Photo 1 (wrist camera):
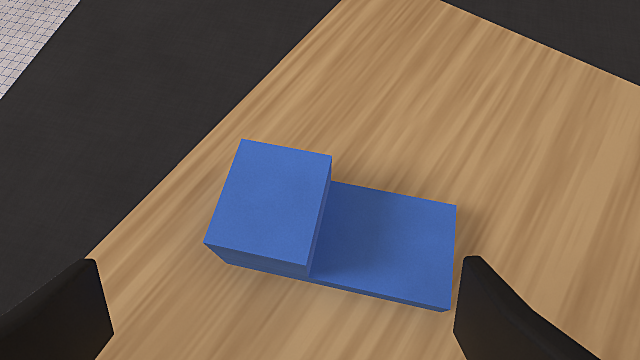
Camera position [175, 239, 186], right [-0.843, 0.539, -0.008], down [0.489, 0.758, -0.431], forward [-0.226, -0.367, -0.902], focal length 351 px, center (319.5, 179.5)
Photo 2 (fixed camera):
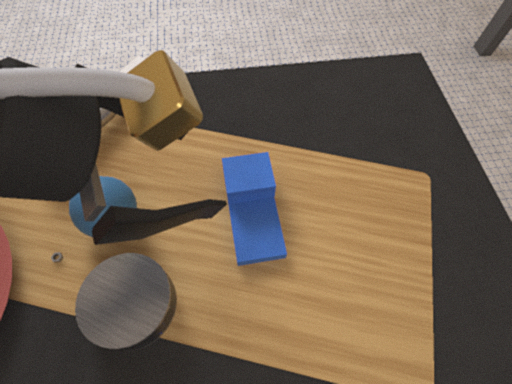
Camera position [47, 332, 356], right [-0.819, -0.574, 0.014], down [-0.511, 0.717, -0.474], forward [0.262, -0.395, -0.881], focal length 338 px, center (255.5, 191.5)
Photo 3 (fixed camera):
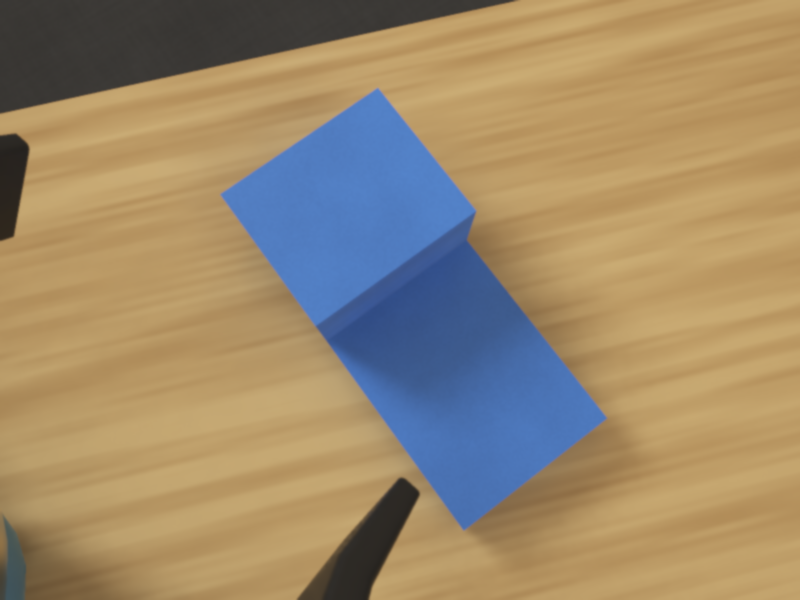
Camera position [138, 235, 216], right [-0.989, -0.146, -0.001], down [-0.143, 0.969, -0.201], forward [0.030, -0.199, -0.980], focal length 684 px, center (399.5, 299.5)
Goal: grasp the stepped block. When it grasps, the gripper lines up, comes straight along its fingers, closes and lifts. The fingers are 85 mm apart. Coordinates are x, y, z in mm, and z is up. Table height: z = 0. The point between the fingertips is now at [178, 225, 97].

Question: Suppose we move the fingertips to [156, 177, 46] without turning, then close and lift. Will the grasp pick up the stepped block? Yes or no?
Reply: Yes

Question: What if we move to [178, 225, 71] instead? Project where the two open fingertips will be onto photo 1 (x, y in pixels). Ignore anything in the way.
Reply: [152, 309] and [428, 308]

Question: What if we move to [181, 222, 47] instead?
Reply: [170, 314] and [398, 312]

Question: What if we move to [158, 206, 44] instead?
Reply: [212, 247] and [419, 246]
